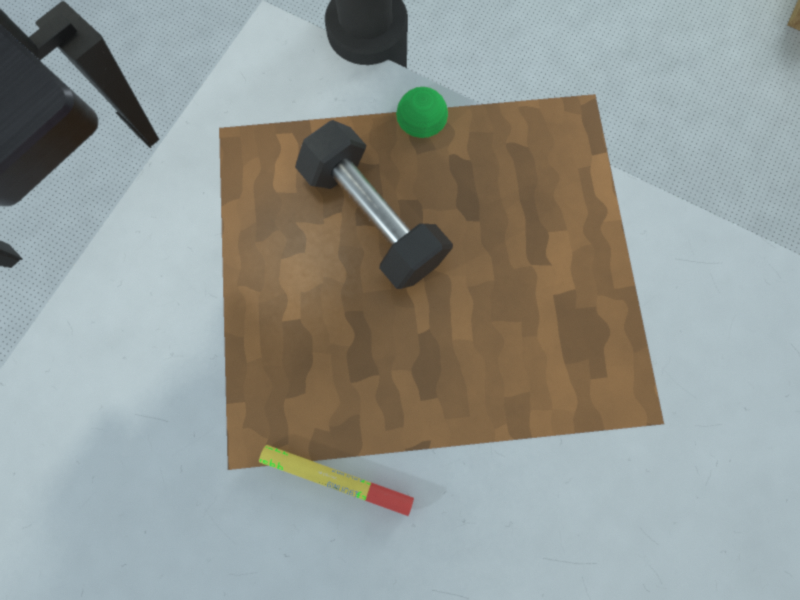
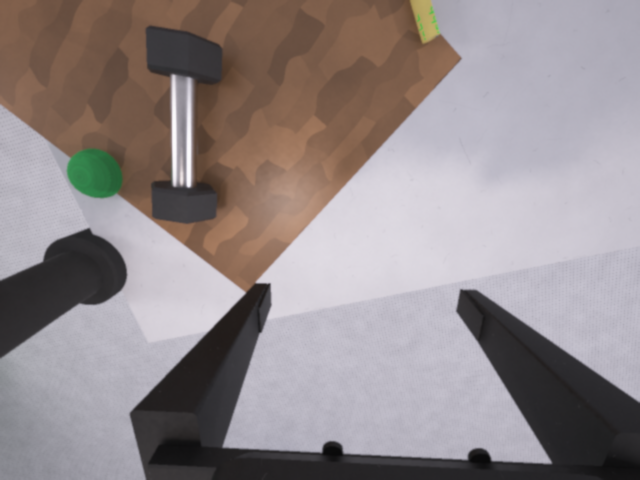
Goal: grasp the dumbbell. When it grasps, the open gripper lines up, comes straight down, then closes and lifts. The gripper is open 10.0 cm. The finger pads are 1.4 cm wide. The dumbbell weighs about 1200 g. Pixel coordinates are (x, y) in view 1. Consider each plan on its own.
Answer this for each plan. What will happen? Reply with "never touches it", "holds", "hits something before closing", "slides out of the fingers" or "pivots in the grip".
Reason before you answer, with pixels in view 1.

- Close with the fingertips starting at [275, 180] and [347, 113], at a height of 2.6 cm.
Way in: clear.
The fingers overlap it by 3.2 cm from their tips.
They meet a corner or a slope.
That's too steep for friction to hold.
Answer: slides out of the fingers

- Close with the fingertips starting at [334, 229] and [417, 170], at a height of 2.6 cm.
Way in: clear.
The fingers overlap it by 1.6 cm from their tips.
Width at the pads: 2.3 cm
Once gripped, the pads press on it head-on.
Weight: about 1200 g
Center of mass: [372, 204], 0.3 cm horizontally from the middle of where it's gripped
The pads can hold that.
Answer: holds

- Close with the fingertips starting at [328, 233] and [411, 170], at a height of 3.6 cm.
Way in: clear.
The fingers overlap it by 0.5 cm from their tips.
They meet a corner or a slope.
That's too steep for friction to hold.
Answer: slides out of the fingers

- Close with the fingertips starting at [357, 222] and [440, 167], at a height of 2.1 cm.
Way in: clear.
The fingers overlap it by 2.1 cm from their tips.
Width at the pads: 2.3 cm
Once gripped, the pads press on it head-on.
Weight: about 1200 g
Center of mass: [372, 204], 0.3 cm horizontally from the middle of where it's gripped
The pads can hold that.
Answer: holds

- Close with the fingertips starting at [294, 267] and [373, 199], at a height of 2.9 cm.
Way in: a finger hits the dumbbell at [368, 189].
Answer: hits something before closing
